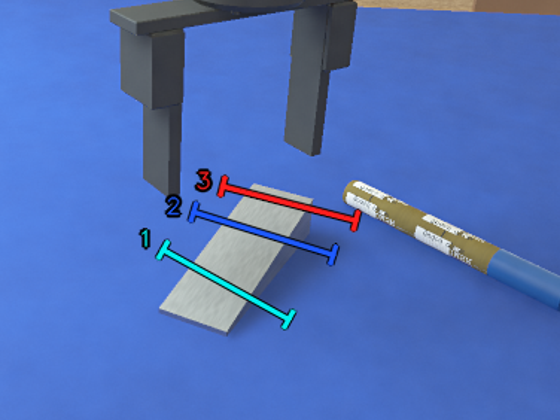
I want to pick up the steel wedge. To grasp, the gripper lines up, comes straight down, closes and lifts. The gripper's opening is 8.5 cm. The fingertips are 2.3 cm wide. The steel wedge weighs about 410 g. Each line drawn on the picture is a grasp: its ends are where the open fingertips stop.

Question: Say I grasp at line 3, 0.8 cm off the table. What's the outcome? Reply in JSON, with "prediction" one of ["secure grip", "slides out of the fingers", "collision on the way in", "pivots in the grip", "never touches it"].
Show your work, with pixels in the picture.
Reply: Open fingertips: (222, 186) and (355, 220)
Way in: clear.
Between the pads: nothing. They close 0.2 cm to the side of it.
Answer: {"prediction": "never touches it"}
